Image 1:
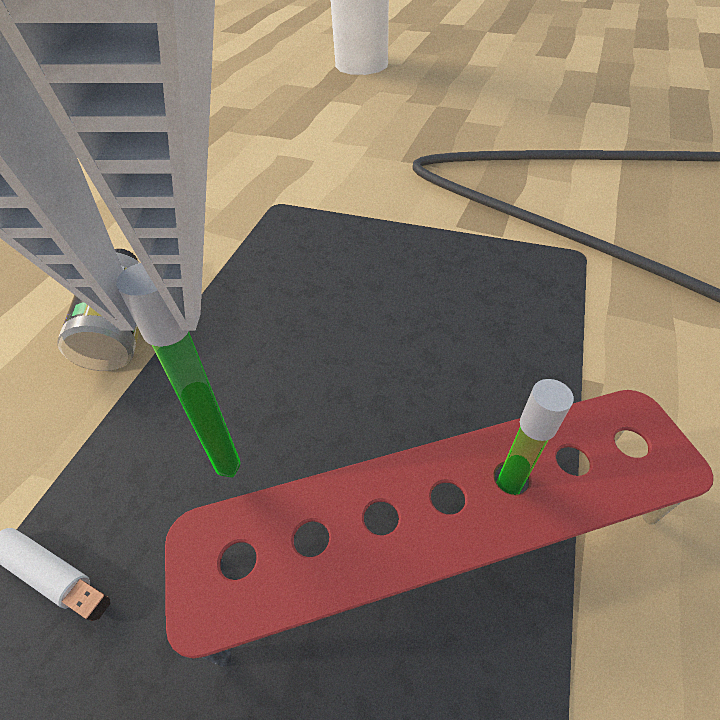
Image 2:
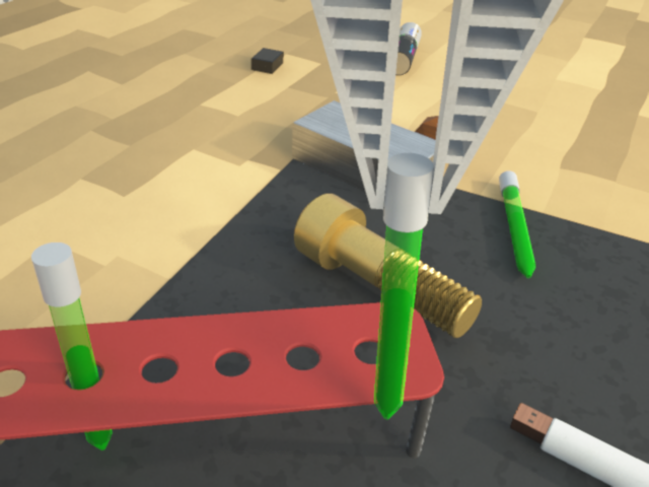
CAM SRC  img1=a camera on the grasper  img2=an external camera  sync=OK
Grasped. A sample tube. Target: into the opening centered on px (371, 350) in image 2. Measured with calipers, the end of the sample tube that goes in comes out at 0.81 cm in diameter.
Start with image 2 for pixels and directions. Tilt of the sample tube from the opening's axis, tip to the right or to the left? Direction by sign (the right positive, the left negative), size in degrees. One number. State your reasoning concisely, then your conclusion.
Tip at (386, 416)
50 mm back along its center line: (398, 287)
If it were straight, that would be at (410, 288)
The difference has a component of 11.3 px to the left
At about 4.14 px/mm, that's 11.3 / 4.14 = 2.7 mm
Its top leans asin(2.7 / 50) = 3° that way, so its tip points to the right
Final answer: +3

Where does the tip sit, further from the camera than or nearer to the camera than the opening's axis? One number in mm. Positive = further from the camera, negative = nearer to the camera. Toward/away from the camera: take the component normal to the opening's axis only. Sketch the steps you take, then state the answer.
Image 2: tip at (386, 416), opening at (371, 350)
Image 1: tip at (232, 474), opening at (237, 559)
Let g be the gap along the axis, d the offset away from image 2's camera, and s the offset to the right in image 2
s ≈ 7.9 mm
In image 2 it looks -18.1 mm out along the axis: 0.68 g + 0.73 d - 0.02 s = -18.1
In image 1 it looks 21.8 mm out along the axis: 0.38 g - 0.6 d + 0.7 s = 21.8
Solving: g = 1.6 mm, d = -26.1 mm
Final answer: -26.1
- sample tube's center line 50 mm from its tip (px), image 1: (191, 385)
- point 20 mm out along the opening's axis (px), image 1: (219, 536)
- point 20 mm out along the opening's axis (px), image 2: (377, 305)
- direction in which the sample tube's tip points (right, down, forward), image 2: [0.00, 0.79, 0.61]
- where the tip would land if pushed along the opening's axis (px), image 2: (386, 419)
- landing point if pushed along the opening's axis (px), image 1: (233, 476)

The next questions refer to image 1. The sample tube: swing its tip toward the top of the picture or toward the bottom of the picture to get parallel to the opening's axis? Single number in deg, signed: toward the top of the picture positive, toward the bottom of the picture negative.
0

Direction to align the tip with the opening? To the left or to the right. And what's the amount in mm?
right, 6.1 mm

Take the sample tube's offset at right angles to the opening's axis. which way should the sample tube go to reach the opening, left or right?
right
